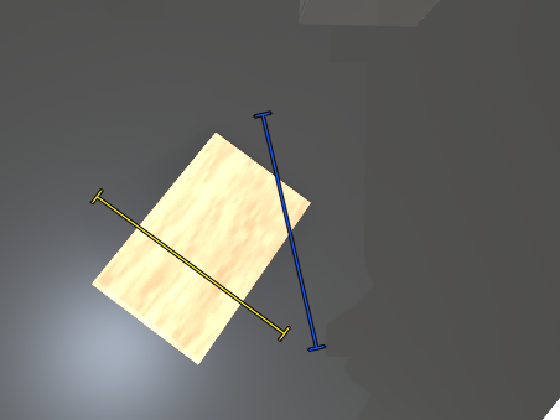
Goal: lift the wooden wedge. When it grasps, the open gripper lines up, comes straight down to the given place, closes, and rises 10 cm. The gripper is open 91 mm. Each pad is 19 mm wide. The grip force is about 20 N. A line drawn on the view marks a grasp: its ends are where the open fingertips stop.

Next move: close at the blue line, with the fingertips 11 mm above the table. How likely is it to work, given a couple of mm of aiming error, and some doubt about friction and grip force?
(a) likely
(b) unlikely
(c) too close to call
b
